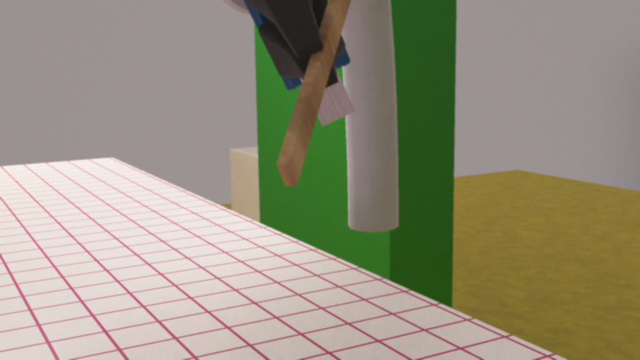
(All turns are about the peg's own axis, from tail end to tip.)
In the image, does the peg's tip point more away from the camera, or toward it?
toward
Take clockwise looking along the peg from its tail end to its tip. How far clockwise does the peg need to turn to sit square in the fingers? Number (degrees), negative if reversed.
8
